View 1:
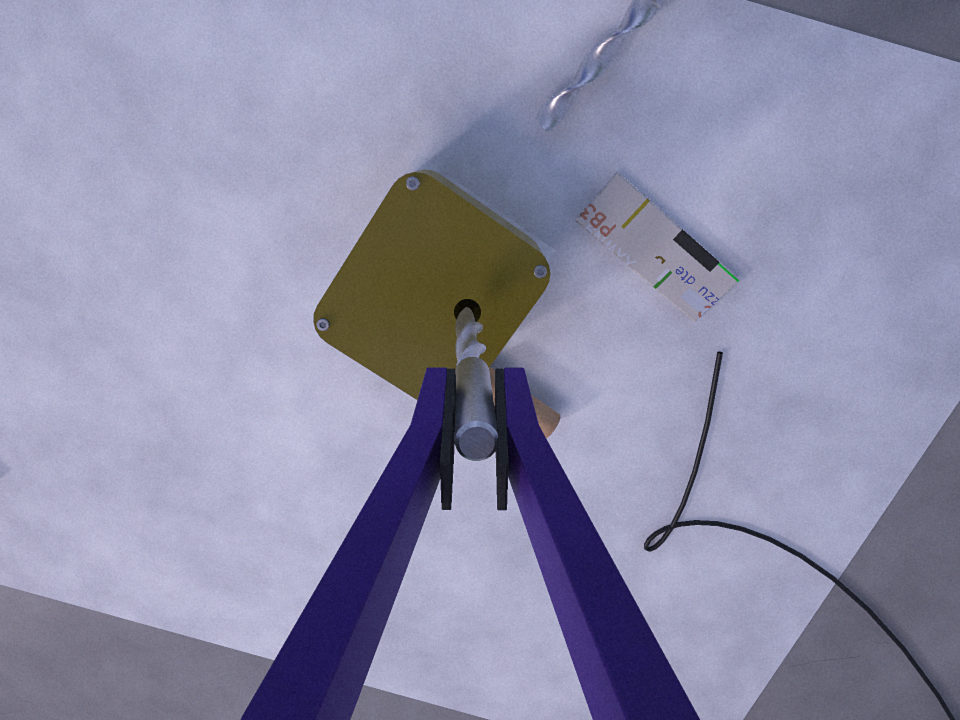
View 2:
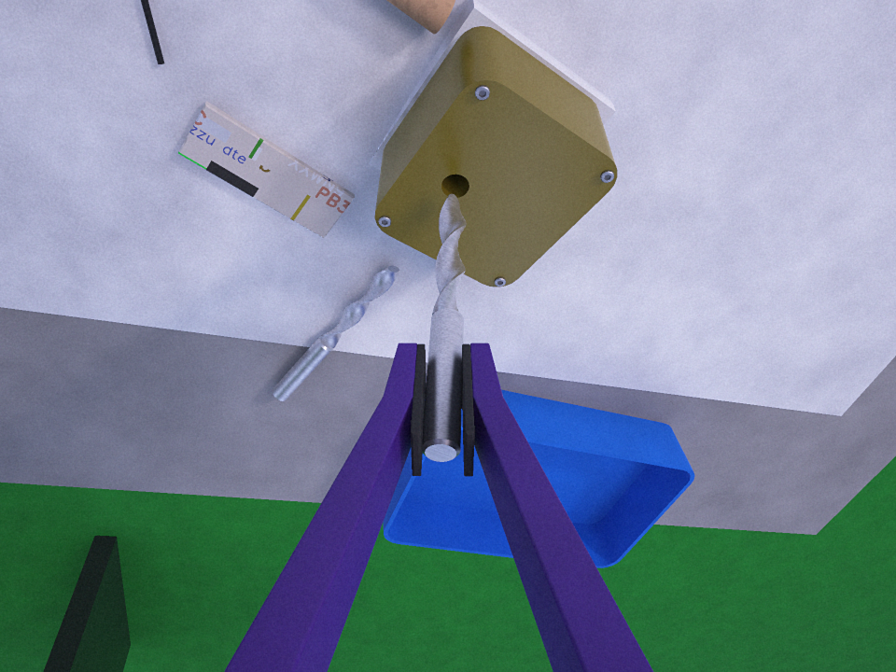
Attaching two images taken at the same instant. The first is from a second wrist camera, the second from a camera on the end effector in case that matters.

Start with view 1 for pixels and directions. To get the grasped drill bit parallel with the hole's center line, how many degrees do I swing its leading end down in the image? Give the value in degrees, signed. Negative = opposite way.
1.4
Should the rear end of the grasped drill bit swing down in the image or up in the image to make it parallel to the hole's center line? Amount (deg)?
Up, 1.4°
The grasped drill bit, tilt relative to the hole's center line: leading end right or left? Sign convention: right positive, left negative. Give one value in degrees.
-2.0
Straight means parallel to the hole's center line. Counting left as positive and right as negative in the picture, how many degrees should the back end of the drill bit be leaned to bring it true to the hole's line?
2.0°
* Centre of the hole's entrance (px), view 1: (467, 312)
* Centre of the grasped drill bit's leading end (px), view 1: (468, 319)
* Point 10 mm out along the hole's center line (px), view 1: (466, 318)
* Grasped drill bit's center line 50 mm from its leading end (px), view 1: (471, 366)
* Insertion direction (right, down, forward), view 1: [0.01, -0.29, 0.96]
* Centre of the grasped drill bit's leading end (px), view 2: (453, 205)
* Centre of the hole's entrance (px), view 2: (455, 186)
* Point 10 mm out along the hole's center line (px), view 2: (455, 203)
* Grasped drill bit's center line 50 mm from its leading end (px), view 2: (448, 307)
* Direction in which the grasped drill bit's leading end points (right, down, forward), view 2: [0.04, -0.72, 0.69]
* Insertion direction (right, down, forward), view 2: [0.01, -0.74, 0.67]
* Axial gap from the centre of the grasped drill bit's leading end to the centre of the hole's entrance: 11 mm
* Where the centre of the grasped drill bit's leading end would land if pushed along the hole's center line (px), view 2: (453, 185)
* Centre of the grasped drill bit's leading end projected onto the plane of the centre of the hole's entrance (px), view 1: (469, 312)
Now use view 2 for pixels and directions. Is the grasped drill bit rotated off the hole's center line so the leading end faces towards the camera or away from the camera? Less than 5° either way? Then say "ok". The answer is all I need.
ok
